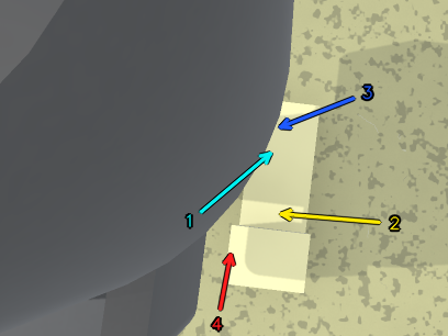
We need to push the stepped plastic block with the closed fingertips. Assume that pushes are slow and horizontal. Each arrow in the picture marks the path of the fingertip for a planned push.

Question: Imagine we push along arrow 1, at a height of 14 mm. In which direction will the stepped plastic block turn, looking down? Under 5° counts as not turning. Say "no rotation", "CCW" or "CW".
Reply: CW
